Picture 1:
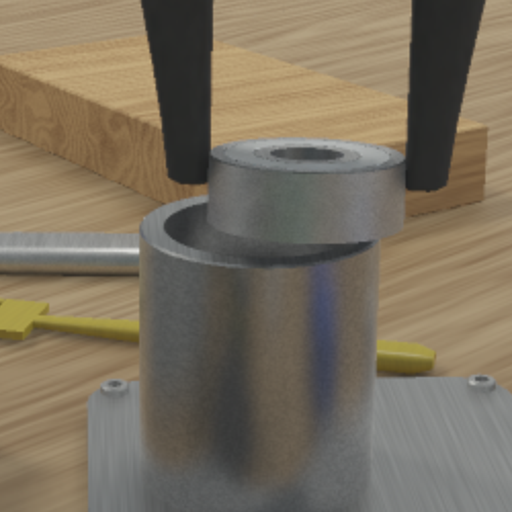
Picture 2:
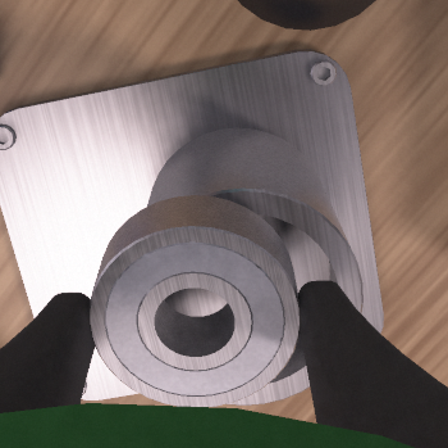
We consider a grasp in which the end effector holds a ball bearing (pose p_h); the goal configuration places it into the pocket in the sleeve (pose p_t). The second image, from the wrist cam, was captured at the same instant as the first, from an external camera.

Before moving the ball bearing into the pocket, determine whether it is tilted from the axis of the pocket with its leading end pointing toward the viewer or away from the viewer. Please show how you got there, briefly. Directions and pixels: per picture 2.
If it were straight, the ball bearing would be seen about 25° from end-on
It's seen about 30° from end-on
Its back end leans 30 - 25 = 5° away from the viewer, so its leading end points toward the viewer
Answer: toward

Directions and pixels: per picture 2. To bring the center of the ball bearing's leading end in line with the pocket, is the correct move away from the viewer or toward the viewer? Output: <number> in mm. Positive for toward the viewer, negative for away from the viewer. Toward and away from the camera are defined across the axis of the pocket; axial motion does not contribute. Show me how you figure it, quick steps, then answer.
Picture 2: leading end at (196, 284), pocket at (243, 303)
Picture 1: leading end at (304, 221), pocket at (259, 226)
Let g be the gap along the axis, d the offset away from picture 2's camera, and s the offset to the right in picture 2
s ≈ -8.0 mm
In picture 2 it looks -3.5 mm out along the axis: 0.44 g + 0.9 d + 0.06 s = -3.5
In picture 1 it looks 0.9 mm out along the axis: 0.95 g + 0.31 d + 0.03 s = 0.9
Solving: g = 2.7 mm, d = -4.7 mm
Answer: -4.7
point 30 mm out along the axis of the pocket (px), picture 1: (262, 55)
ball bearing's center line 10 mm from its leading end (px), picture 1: (306, 163)
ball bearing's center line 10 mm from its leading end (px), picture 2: (194, 317)
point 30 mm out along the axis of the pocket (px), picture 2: (250, 401)
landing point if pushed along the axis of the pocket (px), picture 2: (197, 278)
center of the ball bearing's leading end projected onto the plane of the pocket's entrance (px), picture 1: (304, 237)
